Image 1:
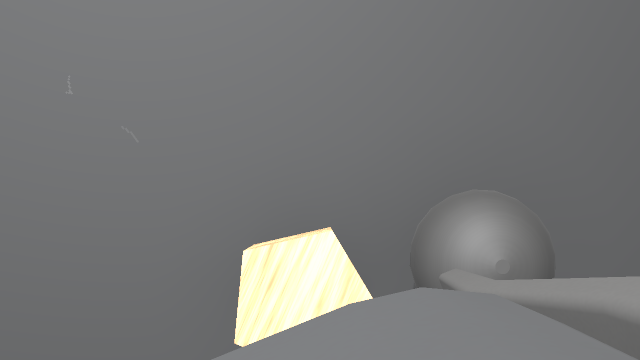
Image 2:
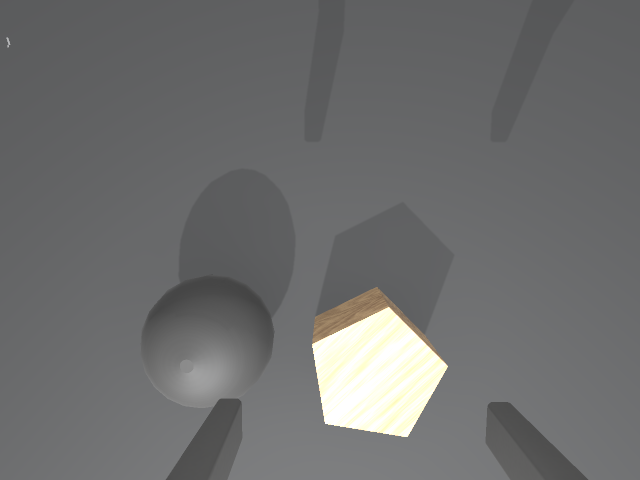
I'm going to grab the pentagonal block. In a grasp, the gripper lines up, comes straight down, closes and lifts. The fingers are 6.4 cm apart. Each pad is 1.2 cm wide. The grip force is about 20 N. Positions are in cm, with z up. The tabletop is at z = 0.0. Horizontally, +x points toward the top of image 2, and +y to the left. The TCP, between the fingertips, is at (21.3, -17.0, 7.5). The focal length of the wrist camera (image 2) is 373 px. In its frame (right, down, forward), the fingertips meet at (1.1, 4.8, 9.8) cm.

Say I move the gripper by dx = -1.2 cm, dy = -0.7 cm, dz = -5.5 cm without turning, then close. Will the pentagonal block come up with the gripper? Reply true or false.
true

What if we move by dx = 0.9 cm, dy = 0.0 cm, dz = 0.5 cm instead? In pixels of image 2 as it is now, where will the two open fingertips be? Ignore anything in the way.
(237, 397) and (495, 401)
